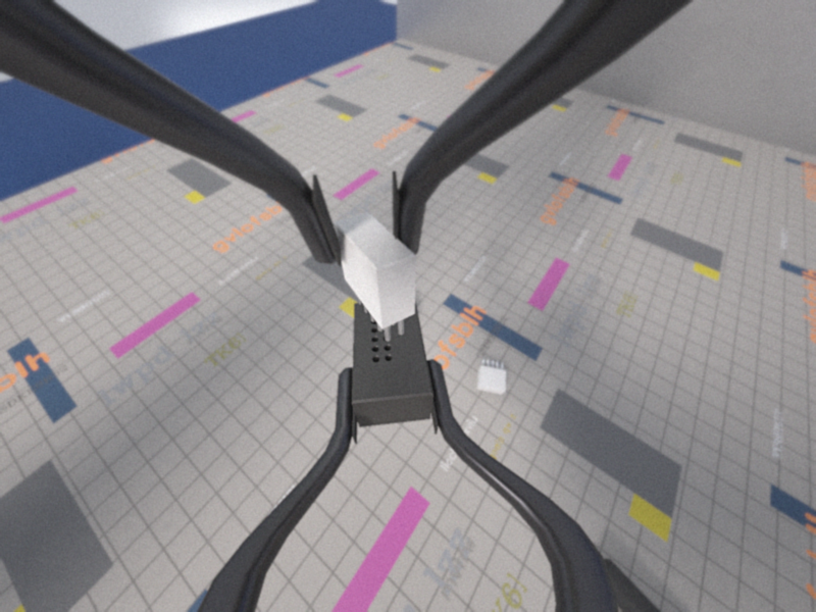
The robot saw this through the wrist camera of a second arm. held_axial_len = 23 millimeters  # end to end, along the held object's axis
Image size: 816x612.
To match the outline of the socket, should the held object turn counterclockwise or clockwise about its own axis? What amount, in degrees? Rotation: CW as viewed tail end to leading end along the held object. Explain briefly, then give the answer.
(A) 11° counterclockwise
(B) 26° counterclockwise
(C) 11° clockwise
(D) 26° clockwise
Across its leading end, its midline runs from [371, 320] to [388, 313]
Matched to the socket, that would run from [370, 317] to [389, 316]
So it's rolled about 26° counterclockwise
Final answer: D
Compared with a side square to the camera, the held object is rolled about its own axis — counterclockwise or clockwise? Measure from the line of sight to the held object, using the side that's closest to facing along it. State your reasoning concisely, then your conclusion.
Across its leading end, its midline runs from [371, 320] to [388, 313]
Square to the camera, that would run from [370, 317] to [389, 315]
So it's rolled about 24° counterclockwise
Final answer: Counterclockwise
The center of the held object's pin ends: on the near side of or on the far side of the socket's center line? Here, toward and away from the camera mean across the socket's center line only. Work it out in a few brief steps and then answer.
Leading end at [380, 316], socket at [380, 338]
Gap along the axis ≈ 15.0 mm
Pushed straight in, it lands at [383, 351]
Its miss has a component of 13.3 px to the near side
Scale that way ≈ 2.78 px/mm
Offset = 13.3 / 2.78 = 4.8 mm
Final answer: Near side
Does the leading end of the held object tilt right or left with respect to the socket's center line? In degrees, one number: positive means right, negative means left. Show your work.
Leading end at [380, 316]
20 mm back along its center line: [373, 249]
If it were straight, that would be at [373, 249]
The difference has a component of 0.0 px right
At about 5.07 px/mm, that's 0.0 / 5.07 = 0.0 mm
Its tail end leans asin(0.0 / 20) = 0° that way
Final answer: 0
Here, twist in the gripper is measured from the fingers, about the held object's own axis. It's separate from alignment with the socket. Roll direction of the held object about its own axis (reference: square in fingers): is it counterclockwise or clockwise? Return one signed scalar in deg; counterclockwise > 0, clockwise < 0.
+26
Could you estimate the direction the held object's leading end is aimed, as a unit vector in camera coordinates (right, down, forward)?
[0.00, 0.69, 0.72]
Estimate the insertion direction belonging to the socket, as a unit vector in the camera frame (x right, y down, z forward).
[0.00, 0.69, 0.72]
